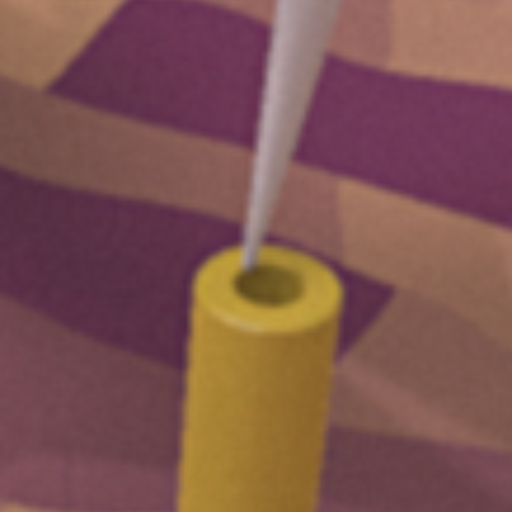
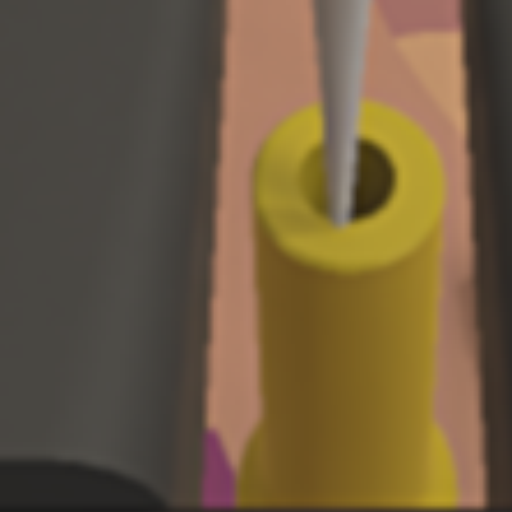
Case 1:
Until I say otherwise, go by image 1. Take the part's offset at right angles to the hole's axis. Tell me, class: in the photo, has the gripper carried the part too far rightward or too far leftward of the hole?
It has carried it too far leftward.
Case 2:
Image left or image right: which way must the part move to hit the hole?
Image right
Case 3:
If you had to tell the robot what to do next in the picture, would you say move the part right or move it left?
I'd say move it right.
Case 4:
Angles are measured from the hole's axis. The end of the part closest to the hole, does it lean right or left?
It leans left.
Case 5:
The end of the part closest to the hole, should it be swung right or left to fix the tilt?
It should be swung right.
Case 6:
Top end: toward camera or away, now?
toward
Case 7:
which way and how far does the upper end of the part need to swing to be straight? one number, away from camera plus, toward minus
+6°
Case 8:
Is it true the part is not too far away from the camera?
No
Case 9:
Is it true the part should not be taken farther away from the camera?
Yes
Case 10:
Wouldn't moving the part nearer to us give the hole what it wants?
Yes
